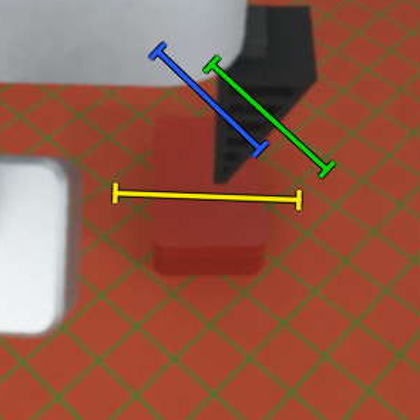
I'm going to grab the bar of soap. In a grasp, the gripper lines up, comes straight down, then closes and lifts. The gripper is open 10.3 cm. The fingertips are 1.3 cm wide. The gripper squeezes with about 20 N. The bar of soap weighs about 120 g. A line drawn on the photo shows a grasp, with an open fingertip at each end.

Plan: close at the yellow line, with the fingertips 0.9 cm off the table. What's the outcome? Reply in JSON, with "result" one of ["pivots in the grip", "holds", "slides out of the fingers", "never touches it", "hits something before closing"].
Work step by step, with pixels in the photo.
Open fingertips: (115, 193) and (298, 199)
Way in: clear.
The fingers overlap it by 1.8 cm from their tips.
Width at the pads: 5.9 cm
Once gripped, the pads press on it head-on.
Weight: about 120 g
Center of mass: (206, 192), 0.1 cm horizontally from the middle of where it's gripped
The pads can hold that.
Answer: {"result": "holds"}
